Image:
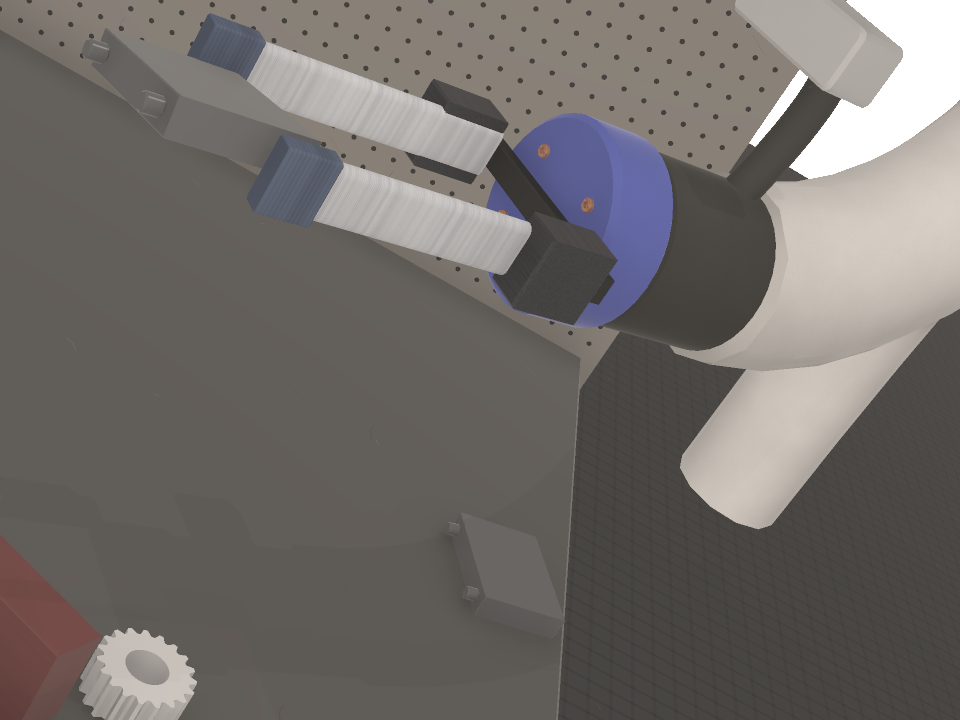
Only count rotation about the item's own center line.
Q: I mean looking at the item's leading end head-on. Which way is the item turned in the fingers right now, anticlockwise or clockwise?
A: anticlockwise
